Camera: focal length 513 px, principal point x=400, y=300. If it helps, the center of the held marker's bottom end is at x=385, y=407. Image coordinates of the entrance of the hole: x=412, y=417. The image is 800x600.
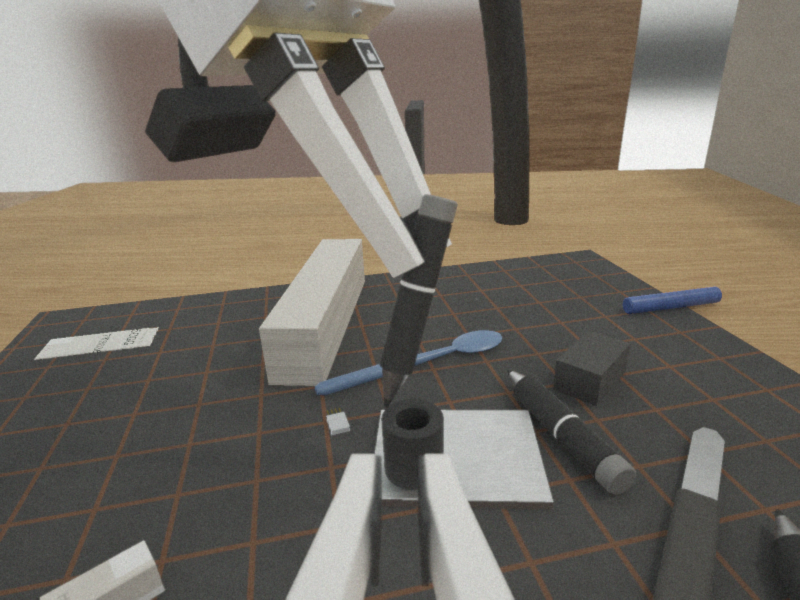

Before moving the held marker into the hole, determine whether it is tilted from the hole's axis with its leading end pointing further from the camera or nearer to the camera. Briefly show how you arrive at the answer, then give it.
If it were straight, the held marker would be seen about 53° from end-on
It's seen about 69° from end-on
Its back end leans 69 - 53 = 16° further from the camera, so its leading end points nearer to the camera
Answer: nearer

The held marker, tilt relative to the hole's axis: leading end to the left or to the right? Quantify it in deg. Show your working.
Leading end at x=385, y=407
50 mm back along its center line: x=410, y=314
If it were straight, that would be at x=380, y=320
The difference has a component of 29.9 px to the right
At about 2.07 px/mm, that's 29.9 / 2.07 = 14.4 mm
Its back end leans asin(14.4 / 50) = 17° that way, so its leading end points to the left
Answer: 17 degrees left

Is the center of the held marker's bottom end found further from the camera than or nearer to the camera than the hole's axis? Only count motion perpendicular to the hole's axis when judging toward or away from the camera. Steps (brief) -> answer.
Leading end at x=385, y=407, hole at x=412, y=417
Gap along the axis ≈ 1.7 mm
Pushed straight in, it lands at x=386, y=409
Its miss has a component of 8.5 px further from the camera
Scale that way ≈ 1.23 px/mm
Offset = 8.5 / 1.23 = 6.9 mm
Answer: further

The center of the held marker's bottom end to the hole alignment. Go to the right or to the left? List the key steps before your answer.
Leading end at x=385, y=407, hole at x=412, y=417
Gap along the axis ≈ 1.7 mm
Pushed straight in, it lands at x=386, y=409
Its miss has a component of 26.0 px to the left
Scale that way ≈ 1.97 px/mm
Offset = 26.0 / 1.97 = 13.2 mm
Answer: right
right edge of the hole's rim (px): x=430, y=416
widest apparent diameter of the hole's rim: 36 px
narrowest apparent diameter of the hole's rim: 22 px
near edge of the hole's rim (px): x=413, y=428
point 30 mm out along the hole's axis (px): x=410, y=366
